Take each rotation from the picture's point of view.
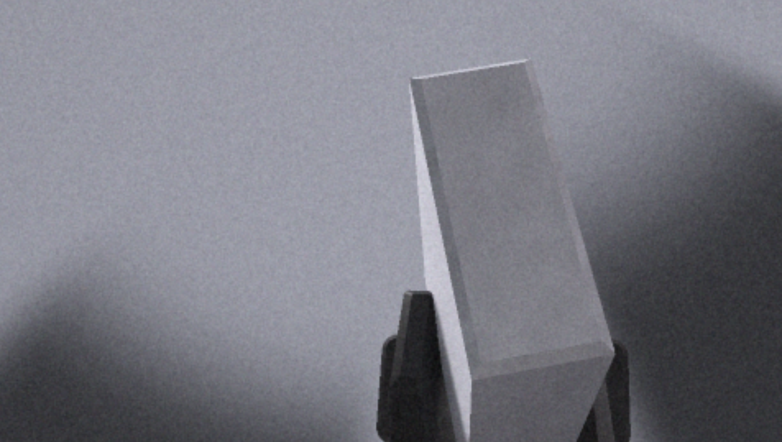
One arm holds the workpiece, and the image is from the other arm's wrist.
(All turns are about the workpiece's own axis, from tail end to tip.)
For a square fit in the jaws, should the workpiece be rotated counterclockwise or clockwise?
clockwise
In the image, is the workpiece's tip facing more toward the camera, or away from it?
toward
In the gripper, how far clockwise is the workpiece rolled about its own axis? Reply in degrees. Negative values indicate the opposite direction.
-15
